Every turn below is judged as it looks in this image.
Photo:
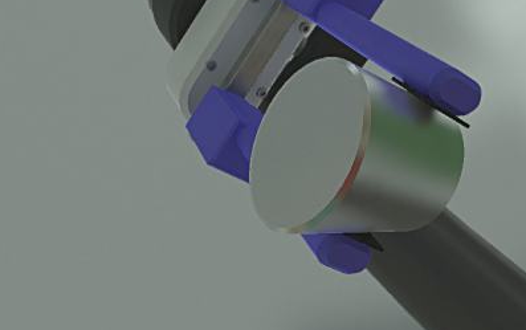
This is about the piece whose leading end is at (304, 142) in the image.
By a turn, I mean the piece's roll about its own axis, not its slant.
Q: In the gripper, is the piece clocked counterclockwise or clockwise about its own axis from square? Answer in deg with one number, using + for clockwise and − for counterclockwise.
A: -9
